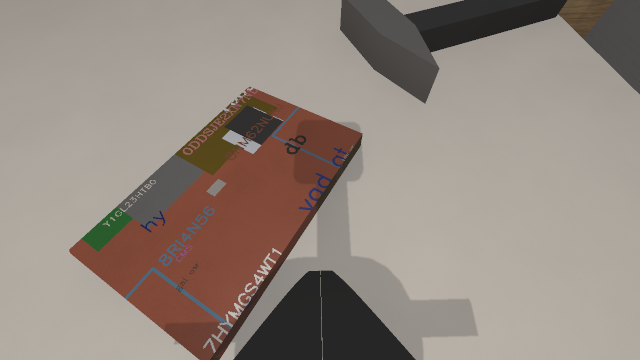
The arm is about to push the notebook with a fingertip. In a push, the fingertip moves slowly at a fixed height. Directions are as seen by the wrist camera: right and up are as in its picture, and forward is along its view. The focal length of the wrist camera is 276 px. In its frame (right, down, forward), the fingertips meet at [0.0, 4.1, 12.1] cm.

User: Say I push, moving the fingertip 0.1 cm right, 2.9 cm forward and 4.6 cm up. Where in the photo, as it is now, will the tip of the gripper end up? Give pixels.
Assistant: [322, 172]

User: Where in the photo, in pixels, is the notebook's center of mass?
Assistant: [237, 190]

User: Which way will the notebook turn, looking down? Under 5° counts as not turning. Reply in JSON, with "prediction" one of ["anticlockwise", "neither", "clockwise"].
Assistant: {"prediction": "anticlockwise"}
